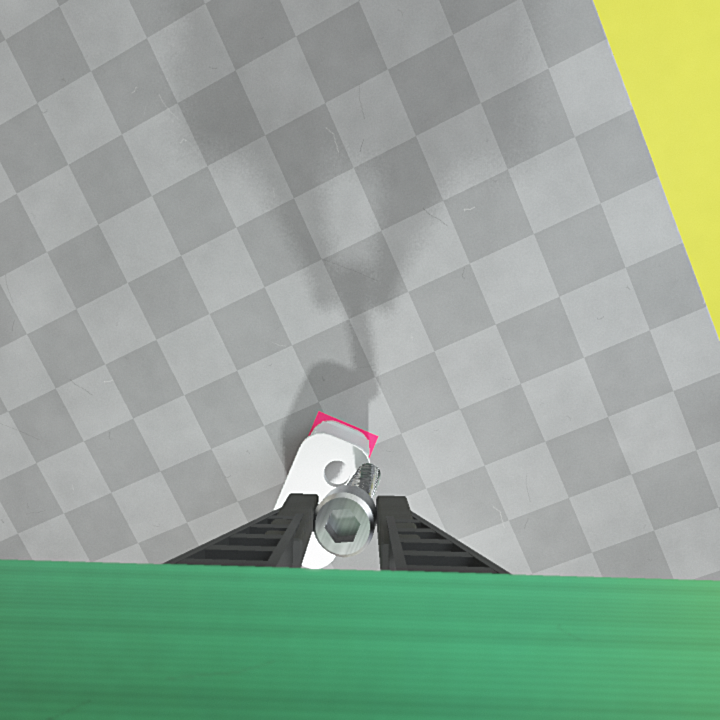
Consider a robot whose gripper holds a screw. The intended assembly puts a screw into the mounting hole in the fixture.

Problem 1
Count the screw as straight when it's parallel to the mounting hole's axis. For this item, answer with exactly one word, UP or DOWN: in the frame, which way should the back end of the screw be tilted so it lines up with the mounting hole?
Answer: DOWN

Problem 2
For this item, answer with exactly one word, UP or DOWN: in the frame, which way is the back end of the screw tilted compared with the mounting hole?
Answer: UP

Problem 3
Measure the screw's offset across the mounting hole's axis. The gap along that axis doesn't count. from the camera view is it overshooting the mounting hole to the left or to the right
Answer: to the right

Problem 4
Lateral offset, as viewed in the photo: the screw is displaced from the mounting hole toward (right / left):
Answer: Right

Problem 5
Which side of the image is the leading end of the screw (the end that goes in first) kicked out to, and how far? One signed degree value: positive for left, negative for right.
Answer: -7°

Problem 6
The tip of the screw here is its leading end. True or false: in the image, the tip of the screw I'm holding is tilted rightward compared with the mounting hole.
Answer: True
